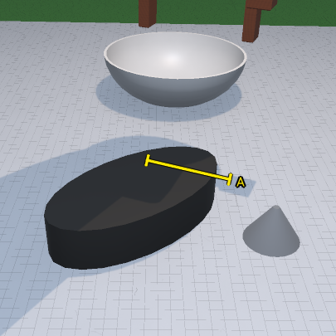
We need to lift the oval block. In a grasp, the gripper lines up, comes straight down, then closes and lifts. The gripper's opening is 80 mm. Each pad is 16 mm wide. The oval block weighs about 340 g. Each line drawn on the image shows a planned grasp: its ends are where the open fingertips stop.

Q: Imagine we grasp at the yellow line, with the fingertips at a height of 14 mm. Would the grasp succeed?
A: No
